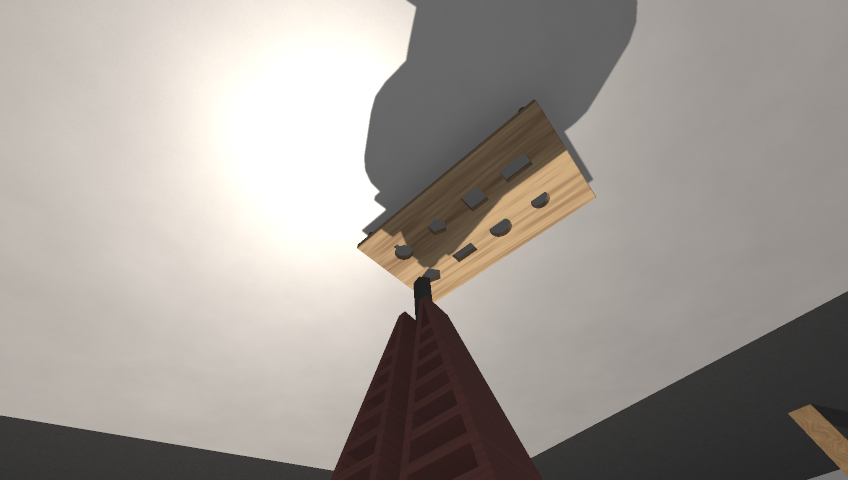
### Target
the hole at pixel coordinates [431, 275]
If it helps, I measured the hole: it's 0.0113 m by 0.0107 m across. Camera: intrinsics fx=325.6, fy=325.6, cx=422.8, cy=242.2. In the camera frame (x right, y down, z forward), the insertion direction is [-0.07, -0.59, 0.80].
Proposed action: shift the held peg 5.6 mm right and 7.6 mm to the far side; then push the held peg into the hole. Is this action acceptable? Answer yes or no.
No. Swing the held peg's back end 5.7 degrees to the near side, pivoting on its tip. Then make that move, and push it straight in.
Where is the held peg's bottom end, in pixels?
[422, 281]
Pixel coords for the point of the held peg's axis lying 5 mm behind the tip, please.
[423, 288]
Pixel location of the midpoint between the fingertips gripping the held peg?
[423, 315]
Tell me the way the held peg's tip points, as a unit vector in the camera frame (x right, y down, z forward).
[-0.07, -0.67, 0.74]
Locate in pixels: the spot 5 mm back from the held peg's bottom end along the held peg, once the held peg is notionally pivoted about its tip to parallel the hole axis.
[423, 287]
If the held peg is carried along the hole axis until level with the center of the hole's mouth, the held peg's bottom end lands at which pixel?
[421, 266]
